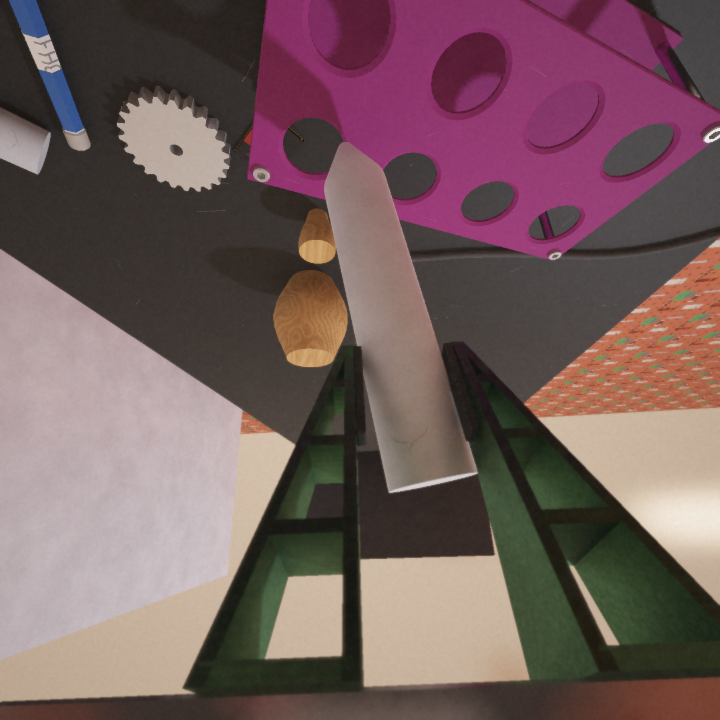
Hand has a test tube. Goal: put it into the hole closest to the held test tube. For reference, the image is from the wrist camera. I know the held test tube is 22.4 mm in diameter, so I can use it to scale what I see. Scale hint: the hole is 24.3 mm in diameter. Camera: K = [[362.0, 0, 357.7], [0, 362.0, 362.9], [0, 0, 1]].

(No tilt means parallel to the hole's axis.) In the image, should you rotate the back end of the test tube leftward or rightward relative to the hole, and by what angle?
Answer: Leftward, 9°

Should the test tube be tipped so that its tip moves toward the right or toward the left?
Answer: Its tip should move toward the right.

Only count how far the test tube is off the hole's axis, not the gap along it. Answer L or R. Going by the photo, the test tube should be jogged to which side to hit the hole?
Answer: L

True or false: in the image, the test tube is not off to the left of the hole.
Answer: True

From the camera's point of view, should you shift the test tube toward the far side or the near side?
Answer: The far side

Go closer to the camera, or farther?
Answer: Farther.
